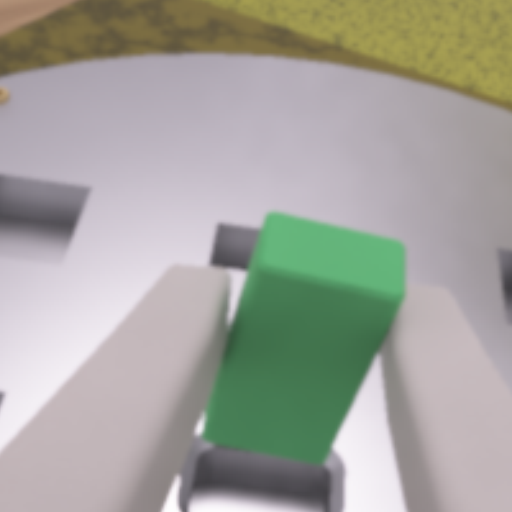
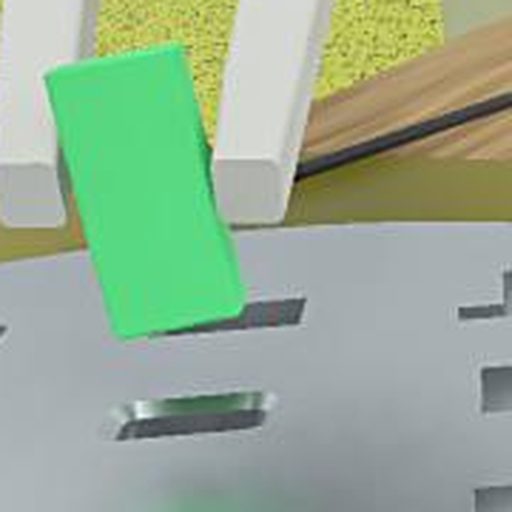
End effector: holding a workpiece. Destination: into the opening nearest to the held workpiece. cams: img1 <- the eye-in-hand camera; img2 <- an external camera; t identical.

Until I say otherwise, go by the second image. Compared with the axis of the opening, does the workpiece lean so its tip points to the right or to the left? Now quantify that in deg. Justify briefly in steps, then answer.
Tip at [182, 321]
30 mm back along its center line: [124, 100]
If it were straight, that would be at [149, 99]
The difference has a component of 24.6 px to the left
At about 7.82 px/mm, that's 24.6 / 7.82 = 3.1 mm
Its back end leans asin(3.1 / 30) = 6° that way, so its tip points to the right
Final answer: 6° right

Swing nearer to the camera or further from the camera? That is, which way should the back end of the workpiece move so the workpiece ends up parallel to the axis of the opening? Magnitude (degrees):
5° nearer

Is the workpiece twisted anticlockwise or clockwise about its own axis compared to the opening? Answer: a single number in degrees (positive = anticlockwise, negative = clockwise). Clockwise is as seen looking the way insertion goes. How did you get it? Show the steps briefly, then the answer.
Across its tip, its midline runs from [123, 333] to [241, 309]
Matched to the opening, that would run from [123, 333] to [241, 309]
So it's rolled about 0°
Final answer: 0

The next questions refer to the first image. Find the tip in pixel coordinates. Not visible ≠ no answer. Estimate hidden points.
[266, 424]

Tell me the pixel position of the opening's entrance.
[263, 483]

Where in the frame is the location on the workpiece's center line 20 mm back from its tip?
[302, 335]

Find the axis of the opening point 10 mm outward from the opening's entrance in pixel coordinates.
[271, 439]

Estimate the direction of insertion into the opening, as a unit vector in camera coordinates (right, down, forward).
[-0.16, 0.82, 0.54]

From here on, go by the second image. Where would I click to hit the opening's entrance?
[188, 415]

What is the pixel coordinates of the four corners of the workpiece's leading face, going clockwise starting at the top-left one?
[128, 326], [245, 302], [237, 316], [117, 341]

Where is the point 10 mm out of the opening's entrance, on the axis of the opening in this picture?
[178, 345]

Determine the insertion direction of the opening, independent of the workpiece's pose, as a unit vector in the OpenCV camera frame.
[0.09, 0.93, 0.35]

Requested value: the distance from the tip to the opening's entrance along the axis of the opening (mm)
13.3

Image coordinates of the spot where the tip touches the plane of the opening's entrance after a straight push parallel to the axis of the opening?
[196, 414]

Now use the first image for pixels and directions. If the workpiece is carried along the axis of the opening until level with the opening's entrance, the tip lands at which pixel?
[256, 482]

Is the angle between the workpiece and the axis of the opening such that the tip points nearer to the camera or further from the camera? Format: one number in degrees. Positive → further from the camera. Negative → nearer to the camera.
3
